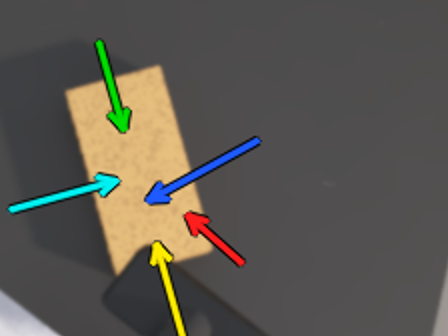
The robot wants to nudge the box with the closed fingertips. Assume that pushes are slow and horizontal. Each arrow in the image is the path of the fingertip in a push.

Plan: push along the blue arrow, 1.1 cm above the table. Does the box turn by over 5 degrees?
Yes.

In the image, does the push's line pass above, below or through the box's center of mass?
Below it

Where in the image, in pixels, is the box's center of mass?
[137, 172]

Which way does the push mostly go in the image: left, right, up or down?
left

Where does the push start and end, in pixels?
From [256, 141] to [149, 199]
